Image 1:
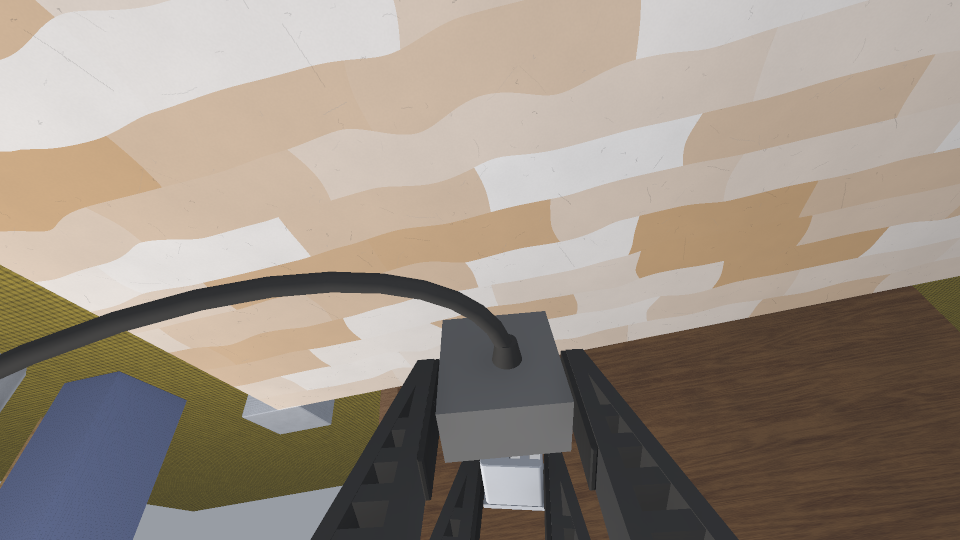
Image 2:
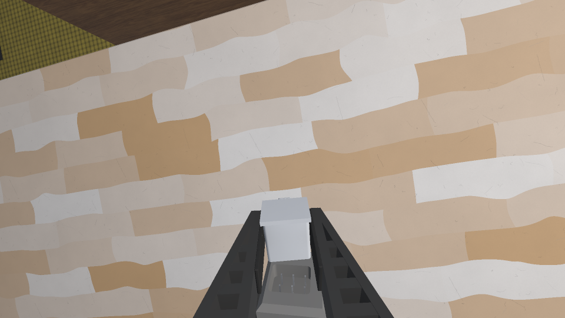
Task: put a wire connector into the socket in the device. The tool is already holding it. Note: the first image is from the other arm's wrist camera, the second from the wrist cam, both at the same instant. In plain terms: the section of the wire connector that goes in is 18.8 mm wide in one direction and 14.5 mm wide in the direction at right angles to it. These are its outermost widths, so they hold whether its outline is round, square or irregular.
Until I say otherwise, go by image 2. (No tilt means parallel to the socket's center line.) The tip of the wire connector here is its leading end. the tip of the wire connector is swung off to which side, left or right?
right
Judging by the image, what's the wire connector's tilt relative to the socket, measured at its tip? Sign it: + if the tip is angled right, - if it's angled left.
2°
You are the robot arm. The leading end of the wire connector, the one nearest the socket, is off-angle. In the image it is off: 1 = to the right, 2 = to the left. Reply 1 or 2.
1
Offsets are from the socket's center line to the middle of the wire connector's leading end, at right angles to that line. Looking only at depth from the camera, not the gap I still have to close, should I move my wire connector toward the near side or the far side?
Toward the near side.
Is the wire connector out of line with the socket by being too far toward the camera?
No
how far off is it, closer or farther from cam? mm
farther, 1.8 mm
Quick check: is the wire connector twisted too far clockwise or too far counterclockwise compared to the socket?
counterclockwise
